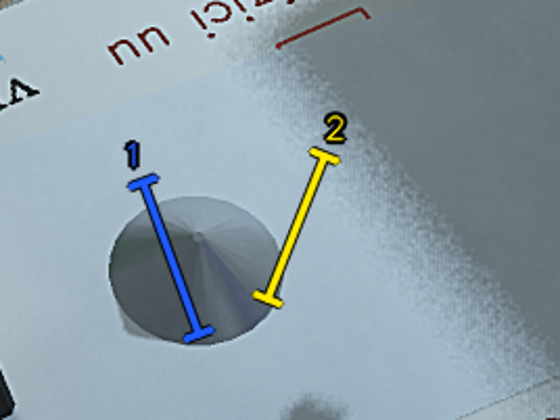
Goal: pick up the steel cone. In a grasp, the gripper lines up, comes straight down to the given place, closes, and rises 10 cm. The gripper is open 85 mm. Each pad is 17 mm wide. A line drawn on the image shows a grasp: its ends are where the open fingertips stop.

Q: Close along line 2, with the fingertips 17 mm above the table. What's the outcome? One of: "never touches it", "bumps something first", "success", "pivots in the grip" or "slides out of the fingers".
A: never touches it
